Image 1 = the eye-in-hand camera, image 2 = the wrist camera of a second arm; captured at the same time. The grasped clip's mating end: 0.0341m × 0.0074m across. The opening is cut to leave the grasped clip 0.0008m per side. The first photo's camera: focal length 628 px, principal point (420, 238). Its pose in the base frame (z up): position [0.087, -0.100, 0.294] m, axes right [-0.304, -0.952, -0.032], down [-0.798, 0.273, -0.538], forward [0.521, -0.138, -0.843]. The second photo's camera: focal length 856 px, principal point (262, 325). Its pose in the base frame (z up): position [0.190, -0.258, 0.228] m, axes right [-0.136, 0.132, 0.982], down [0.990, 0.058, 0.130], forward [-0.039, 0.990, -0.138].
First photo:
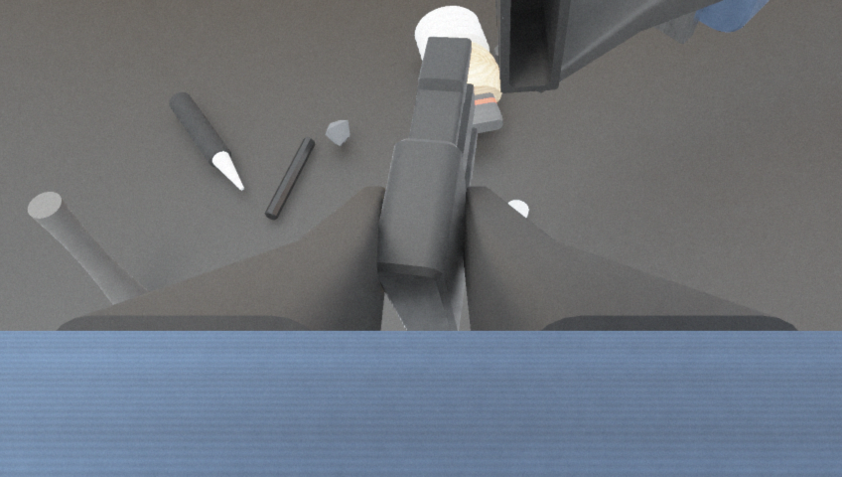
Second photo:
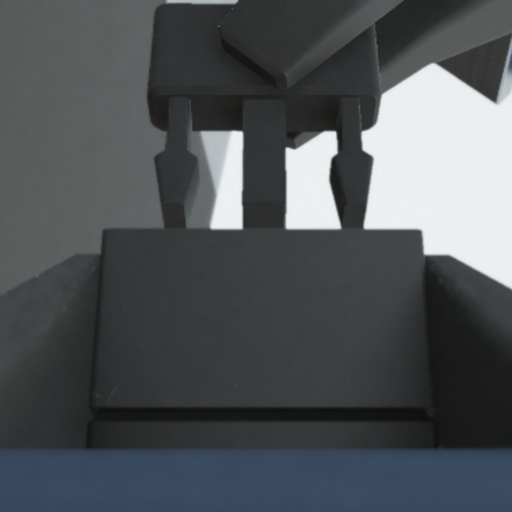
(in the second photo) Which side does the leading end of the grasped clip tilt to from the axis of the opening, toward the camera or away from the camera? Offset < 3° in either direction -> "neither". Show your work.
Leading end at (264, 218)
20 mm back along its center line: (264, 120)
If it were straight, that would be at (264, 107)
The difference has a component of 11.4 px away from the camera
At about 3.68 px/mm, that's 11.4 / 3.68 = 3.1 mm
Its back end leans asin(3.1 / 20) = 9° that way, so its leading end points toward the camera
Answer: Toward
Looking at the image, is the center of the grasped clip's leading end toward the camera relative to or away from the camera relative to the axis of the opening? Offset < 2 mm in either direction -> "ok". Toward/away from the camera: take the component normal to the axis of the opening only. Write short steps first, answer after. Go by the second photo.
The second photo: leading end at (264, 218), opening at (262, 251)
The first photo: leading end at (455, 92), opening at (533, 31)
Let g be the gap along the axis, d the offset away from the second photo's camera, and s the offset to the right in the second photo
s ≈ 0.2 mm
In the second photo it looks 4.9 mm out along the axis: 0.9 g - 0.44 d = 4.9
In the first photo it looks -15.4 mm across the axis (right is positive): -0.99 d + 0.1 s = -15.4
Solving: g = 13.1 mm, d = 15.6 mm
Answer: Away
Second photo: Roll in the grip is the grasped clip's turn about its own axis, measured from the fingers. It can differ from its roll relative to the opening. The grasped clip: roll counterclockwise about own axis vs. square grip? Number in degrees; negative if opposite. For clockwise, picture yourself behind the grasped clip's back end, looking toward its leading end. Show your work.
Across its leading end, its midline runs from (162, 218) to (365, 219)
Square in the fingers, that would run from (164, 225) to (366, 212)
So it's rolled about 6° counterclockwise
Answer: 6
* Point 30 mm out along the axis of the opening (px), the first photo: (544, 166)
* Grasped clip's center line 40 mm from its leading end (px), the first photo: (422, 293)
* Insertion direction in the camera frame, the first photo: [0.00, -0.92, 0.39]
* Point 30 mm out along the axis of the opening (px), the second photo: (262, 60)
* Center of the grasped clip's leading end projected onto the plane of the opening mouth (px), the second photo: (264, 298)
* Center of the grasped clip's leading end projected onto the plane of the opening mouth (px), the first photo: (454, 36)
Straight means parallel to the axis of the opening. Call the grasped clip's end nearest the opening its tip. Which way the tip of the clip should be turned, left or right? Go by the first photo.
It should be turned to the left.
